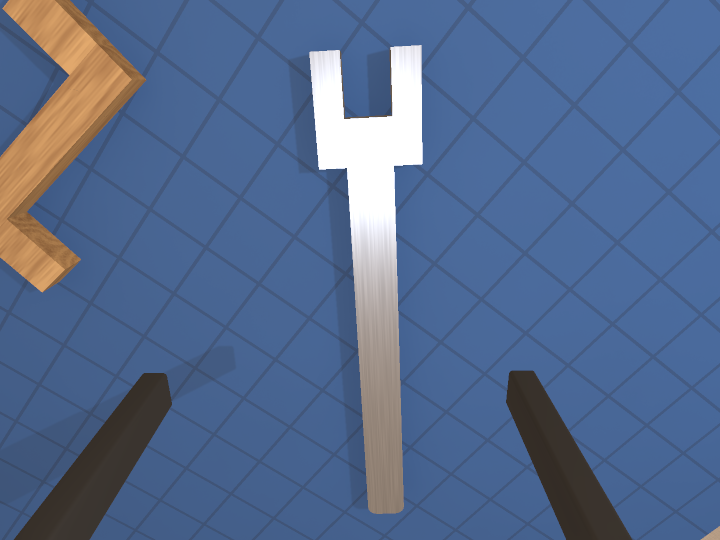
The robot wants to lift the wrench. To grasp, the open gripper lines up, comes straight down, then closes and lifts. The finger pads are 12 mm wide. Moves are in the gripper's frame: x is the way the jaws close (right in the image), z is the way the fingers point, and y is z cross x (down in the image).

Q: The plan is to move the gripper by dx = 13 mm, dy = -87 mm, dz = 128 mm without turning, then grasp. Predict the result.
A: It swings in the fingers, since they grip too far from its center of mass.

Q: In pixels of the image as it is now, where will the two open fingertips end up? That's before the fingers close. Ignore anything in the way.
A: [267, 83] and [478, 79]

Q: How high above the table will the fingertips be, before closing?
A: 9 mm
